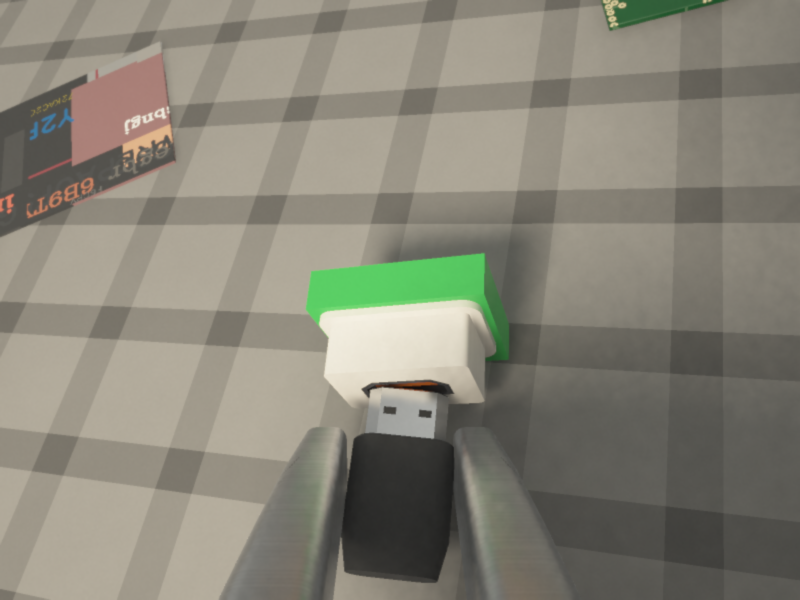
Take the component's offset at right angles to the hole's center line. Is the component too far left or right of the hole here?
right
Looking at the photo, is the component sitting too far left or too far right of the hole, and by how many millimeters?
Too far right, 0.8 mm
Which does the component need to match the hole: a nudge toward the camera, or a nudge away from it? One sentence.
It needs a nudge toward the camera.
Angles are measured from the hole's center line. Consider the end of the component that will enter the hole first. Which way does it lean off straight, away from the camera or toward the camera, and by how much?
Toward the camera, 2.3°
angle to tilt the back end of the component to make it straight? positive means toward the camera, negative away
+2.3°
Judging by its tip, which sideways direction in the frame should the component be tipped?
Left
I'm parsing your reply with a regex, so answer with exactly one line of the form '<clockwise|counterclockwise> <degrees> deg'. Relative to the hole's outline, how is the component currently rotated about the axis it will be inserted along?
clockwise 16.4 deg
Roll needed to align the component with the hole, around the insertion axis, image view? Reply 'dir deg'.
ccw 16.4
